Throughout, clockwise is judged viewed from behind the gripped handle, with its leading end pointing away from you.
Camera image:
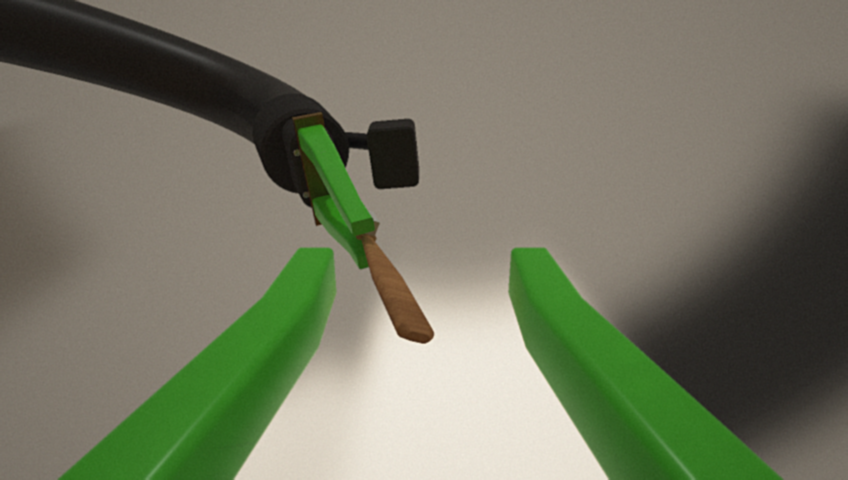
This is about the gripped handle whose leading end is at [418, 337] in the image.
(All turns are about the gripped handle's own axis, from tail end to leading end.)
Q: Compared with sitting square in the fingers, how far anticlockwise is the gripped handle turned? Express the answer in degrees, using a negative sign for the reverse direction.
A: 30.1
